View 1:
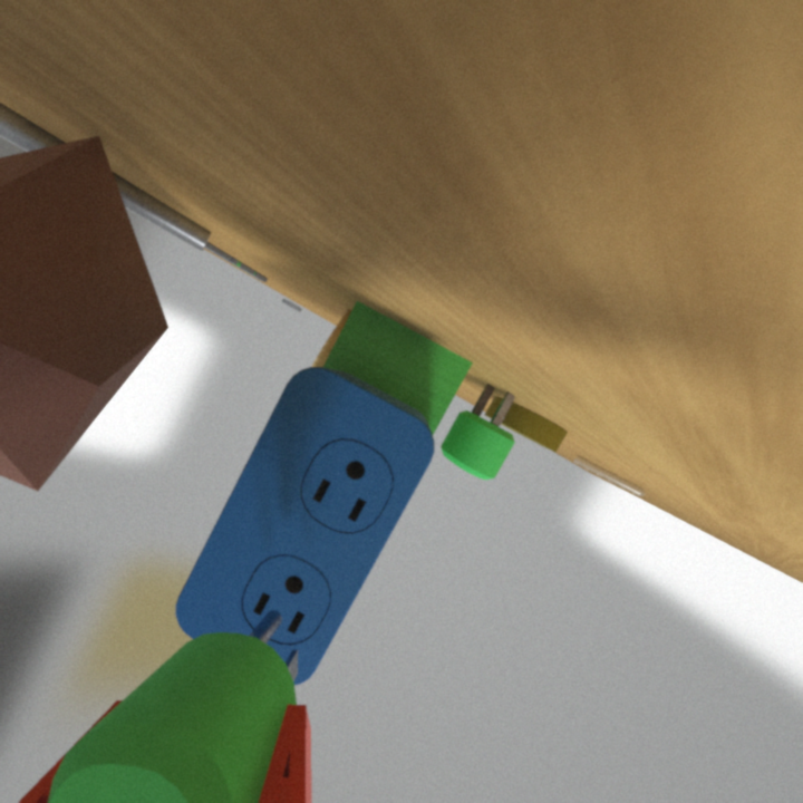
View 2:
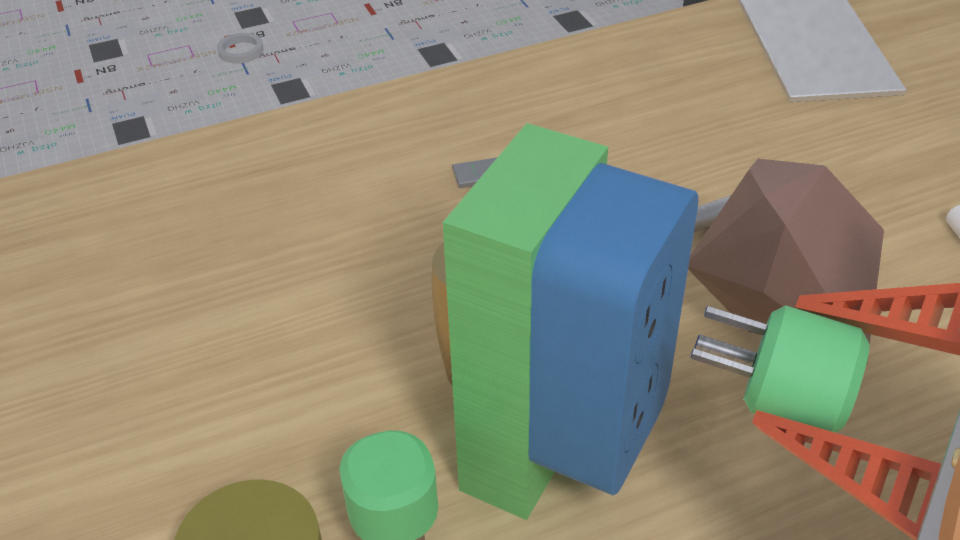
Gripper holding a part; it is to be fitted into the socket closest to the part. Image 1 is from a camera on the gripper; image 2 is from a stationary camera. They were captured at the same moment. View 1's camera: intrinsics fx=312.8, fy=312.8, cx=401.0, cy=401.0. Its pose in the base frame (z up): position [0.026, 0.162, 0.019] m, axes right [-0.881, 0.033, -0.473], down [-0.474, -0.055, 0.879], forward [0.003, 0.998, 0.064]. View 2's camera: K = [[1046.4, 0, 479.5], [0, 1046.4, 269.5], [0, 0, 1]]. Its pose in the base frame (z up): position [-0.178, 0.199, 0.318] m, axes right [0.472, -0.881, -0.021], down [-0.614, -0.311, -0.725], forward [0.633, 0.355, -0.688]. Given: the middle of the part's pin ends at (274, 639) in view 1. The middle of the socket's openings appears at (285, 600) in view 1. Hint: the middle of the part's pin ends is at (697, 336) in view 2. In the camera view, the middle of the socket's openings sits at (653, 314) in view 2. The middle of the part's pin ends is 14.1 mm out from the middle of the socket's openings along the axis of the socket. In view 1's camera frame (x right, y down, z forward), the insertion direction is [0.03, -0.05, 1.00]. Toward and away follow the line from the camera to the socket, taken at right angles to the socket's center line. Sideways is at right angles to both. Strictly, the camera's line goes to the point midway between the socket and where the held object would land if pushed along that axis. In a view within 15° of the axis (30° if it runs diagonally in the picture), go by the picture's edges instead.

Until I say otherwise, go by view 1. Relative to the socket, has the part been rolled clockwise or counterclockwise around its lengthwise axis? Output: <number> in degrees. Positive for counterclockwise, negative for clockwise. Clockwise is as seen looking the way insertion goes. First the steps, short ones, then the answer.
Across its tip, its midline runs from (250, 638) to (298, 641)
Matched to the socket, that would run from (253, 625) to (295, 654)
So it's rolled about 29° counterclockwise
Answer: 29
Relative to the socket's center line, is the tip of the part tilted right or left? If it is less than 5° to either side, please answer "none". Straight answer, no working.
Right
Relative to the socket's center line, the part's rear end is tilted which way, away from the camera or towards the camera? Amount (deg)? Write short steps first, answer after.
Tip at (274, 639)
30 mm back along its center line: (193, 753)
If it were straight, that would be at (202, 773)
The difference has a component of 10.9 px towards the camera
At about 4.97 px/mm, that's 10.9 / 4.97 = 2.2 mm
Its rear end leans asin(2.2 / 30) = 4° that way, so its tip points away from the camera
Answer: 4° towards
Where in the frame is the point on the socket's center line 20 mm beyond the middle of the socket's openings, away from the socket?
(255, 652)
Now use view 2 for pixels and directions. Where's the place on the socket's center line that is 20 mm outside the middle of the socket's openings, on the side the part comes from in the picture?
(720, 337)
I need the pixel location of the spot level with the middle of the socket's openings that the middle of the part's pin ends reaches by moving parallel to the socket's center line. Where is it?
(650, 320)
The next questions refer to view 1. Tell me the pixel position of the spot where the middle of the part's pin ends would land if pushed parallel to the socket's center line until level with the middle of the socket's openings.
(293, 604)
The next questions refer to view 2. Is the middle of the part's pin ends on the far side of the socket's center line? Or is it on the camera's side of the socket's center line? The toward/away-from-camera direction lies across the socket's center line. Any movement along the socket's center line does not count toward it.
Camera's side
